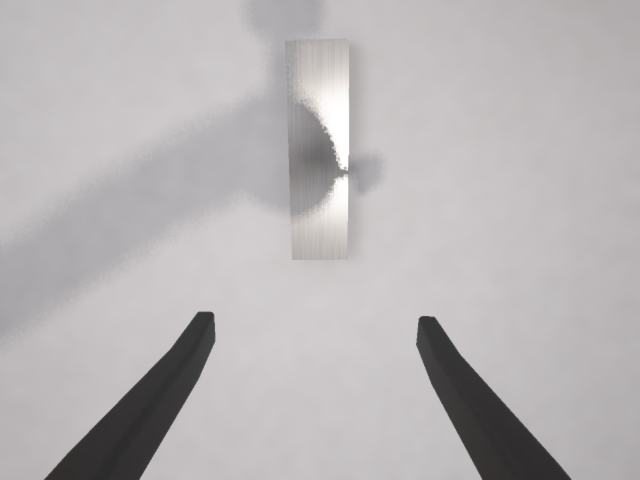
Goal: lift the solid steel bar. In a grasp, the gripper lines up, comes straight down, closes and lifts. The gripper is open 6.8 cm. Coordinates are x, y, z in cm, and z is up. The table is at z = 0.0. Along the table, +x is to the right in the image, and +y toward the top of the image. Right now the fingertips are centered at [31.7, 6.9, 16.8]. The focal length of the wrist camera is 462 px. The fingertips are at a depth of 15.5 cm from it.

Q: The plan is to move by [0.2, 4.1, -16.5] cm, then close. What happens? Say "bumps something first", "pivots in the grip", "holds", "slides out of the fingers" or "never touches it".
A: holds

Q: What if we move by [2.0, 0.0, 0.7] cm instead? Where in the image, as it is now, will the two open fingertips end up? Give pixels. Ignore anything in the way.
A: [273, 337] and [483, 342]

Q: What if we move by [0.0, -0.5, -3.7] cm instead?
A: [235, 295] and [399, 299]

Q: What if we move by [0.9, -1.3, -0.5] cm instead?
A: [246, 353] and [437, 357]

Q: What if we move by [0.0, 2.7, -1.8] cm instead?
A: [220, 234] and [412, 238]

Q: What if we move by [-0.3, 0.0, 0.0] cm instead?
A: [204, 328] and [406, 332]

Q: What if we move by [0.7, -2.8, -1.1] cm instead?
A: [243, 381] and [424, 385]

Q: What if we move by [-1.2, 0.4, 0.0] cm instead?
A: [179, 316] and [383, 321]
